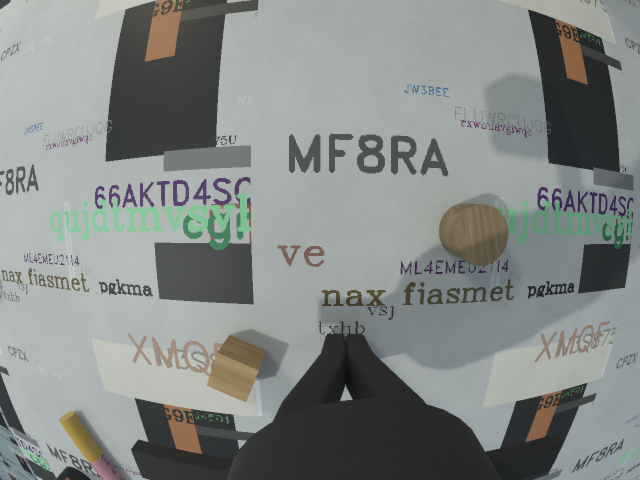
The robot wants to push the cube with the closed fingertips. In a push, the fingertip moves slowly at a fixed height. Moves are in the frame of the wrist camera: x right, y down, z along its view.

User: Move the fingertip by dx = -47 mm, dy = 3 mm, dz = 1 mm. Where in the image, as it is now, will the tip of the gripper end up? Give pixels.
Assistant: (250, 356)

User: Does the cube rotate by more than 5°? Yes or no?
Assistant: Yes
